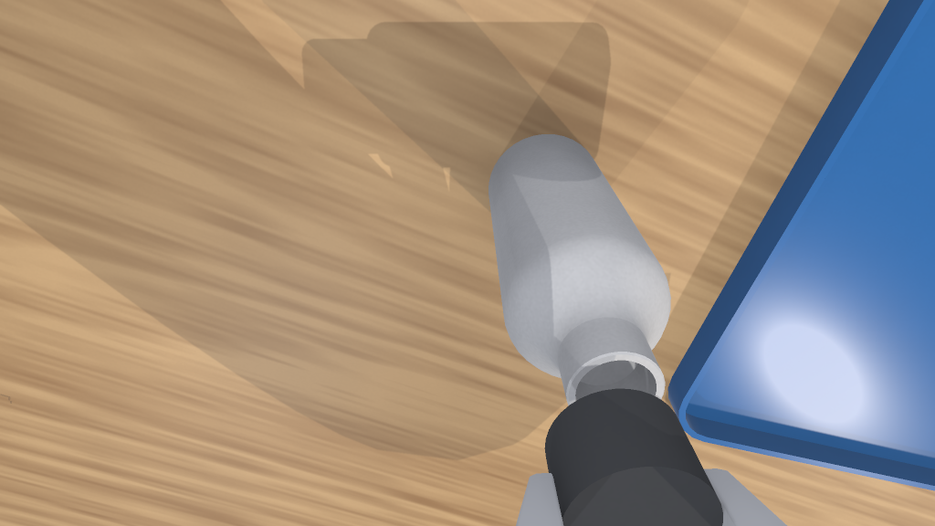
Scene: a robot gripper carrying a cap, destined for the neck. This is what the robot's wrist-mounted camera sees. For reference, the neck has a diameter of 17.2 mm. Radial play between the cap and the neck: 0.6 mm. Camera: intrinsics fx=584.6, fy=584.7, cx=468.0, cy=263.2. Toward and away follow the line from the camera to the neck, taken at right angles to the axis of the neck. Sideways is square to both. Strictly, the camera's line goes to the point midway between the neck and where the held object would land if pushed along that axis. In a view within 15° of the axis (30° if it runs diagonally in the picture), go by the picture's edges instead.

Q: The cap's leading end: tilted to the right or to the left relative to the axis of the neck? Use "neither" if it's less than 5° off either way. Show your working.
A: Leading end at (612, 443)
10 mm back along its center line: (628, 491)
If it were straight, that would be at (628, 494)
The difference has a component of 1.2 px to the right
At about 6.93 px/mm, that's 1.2 / 6.93 = 0.2 mm
Its rear end leans asin(0.2 / 10) = 1° that way, so its leading end points to the left
Answer: neither
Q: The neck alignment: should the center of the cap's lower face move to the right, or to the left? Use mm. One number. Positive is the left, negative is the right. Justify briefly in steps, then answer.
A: Leading end at (612, 443), neck at (615, 392)
Gap along the axis ≈ 9.4 mm
Pushed straight on, it lands at (600, 403)
Its miss has a component of 18.1 px to the left
Scale that way ≈ 5.8 px/mm
Offset = 18.1 / 5.8 = 3.1 mm
Answer: -3.1
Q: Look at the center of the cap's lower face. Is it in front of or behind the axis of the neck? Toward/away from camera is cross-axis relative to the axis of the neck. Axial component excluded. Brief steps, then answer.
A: Leading end at (612, 443), neck at (615, 392)
Gap along the axis ≈ 9.4 mm
Pushed straight on, it lands at (600, 403)
Its miss has a component of 5.7 px away from the viewer
Scale that way ≈ 4.33 px/mm
Offset = 5.7 / 4.33 = 1.3 mm
Answer: behind
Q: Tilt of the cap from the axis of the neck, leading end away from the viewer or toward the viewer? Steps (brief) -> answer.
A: Leading end at (612, 443)
10 mm back along its center line: (628, 491)
If it were straight, that would be at (628, 494)
The difference has a component of 3.0 px toward the viewer
At about 4.66 px/mm, that's 3.0 / 4.66 = 0.6 mm
Its rear end leans asin(0.6 / 10) = 3° that way, so its leading end points away from the viewer
Answer: away
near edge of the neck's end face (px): (604, 355)
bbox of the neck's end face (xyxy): [566, 353, 665, 429]
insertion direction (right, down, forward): [-0.02, -0.48, 0.88]
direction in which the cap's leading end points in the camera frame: [-0.01, -0.42, 0.91]
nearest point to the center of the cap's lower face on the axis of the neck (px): (629, 432)
